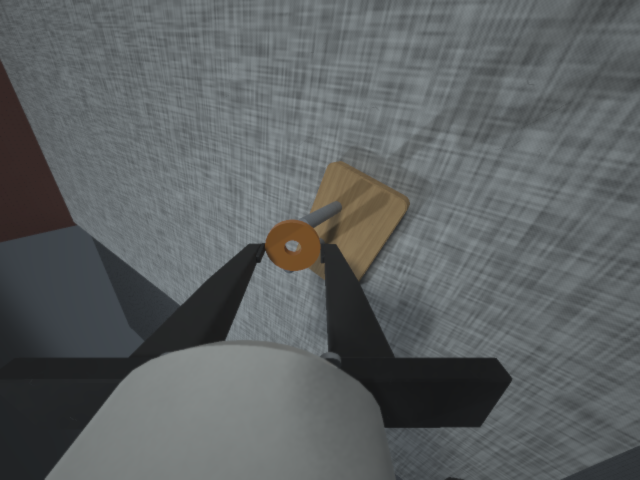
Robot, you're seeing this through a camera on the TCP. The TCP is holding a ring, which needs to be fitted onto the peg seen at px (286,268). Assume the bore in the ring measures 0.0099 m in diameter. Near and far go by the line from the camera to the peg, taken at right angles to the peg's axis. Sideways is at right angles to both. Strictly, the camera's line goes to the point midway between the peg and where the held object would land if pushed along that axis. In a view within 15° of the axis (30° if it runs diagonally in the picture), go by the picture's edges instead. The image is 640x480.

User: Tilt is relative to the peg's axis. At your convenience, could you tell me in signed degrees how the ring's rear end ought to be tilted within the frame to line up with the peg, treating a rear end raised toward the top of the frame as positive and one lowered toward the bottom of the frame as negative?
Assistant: +21°

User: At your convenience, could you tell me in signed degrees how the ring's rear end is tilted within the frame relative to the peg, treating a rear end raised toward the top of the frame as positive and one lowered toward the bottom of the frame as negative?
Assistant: -21°

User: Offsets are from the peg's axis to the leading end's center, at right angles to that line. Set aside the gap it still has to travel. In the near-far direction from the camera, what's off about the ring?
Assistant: It's too near the camera.

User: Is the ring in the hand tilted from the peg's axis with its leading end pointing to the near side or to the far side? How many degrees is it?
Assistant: Far side, 22°

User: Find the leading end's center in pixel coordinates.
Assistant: (293, 244)

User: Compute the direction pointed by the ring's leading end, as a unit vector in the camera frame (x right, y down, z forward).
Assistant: [-0.01, -0.45, 0.89]

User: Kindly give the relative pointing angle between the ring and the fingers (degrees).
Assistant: 0°

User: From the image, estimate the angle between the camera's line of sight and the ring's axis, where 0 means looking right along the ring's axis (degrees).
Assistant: 29°

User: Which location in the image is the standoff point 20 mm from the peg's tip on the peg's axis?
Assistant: (266, 283)

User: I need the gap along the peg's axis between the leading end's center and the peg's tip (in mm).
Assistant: 8.1 mm

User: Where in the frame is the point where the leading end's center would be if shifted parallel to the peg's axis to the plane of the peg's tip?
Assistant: (301, 239)

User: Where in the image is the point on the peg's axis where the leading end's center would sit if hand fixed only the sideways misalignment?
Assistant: (278, 274)
